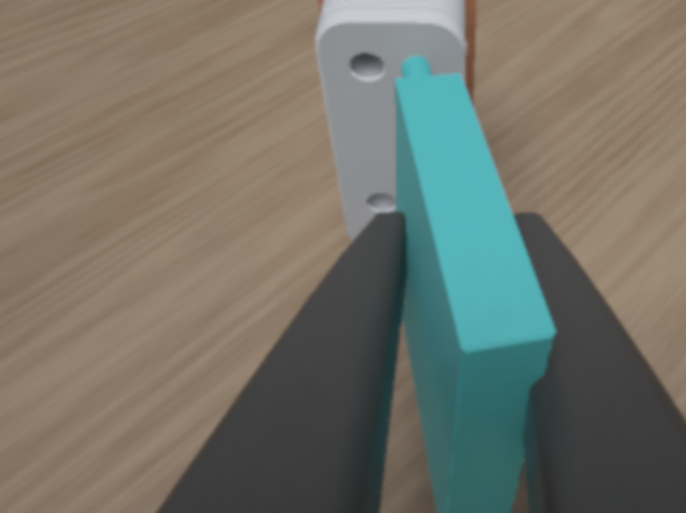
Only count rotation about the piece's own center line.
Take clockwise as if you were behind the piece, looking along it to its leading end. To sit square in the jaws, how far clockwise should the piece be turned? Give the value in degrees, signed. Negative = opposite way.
-3
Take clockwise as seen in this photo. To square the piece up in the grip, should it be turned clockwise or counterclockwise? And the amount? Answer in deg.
3 degrees counterclockwise
